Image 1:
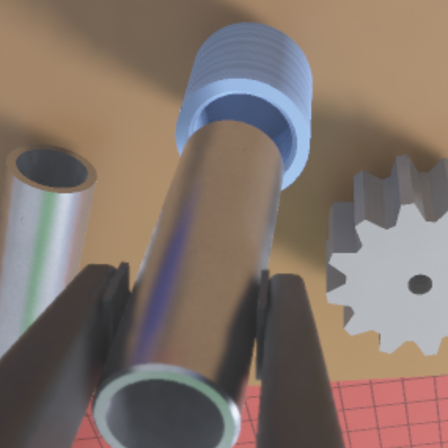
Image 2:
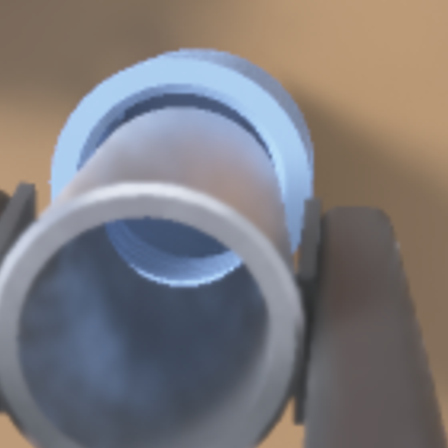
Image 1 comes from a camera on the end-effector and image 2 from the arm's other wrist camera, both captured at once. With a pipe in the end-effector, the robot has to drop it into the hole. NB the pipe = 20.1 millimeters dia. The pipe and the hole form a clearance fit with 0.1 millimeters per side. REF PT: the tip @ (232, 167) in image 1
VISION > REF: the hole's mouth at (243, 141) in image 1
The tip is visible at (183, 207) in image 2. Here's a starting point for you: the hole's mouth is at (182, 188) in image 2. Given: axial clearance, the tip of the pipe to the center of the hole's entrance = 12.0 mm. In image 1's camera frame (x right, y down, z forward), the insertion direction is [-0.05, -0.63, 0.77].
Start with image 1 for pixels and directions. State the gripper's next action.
Swing the pipe's back end 2 degrees right, pivoting on its tip. Shift the pipe 1.1 mm right. Then push it straight in.

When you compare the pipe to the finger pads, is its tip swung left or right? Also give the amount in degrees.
right, 3 degrees
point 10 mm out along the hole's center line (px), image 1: (239, 165)
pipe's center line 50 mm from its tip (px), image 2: (161, 287)
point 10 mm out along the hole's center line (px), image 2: (174, 199)
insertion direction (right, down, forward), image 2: [-0.13, -0.18, 0.97]
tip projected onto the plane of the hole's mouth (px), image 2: (191, 194)
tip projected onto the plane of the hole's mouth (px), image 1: (237, 138)

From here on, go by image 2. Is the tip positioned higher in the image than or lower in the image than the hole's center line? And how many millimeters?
lower, 0.6 mm
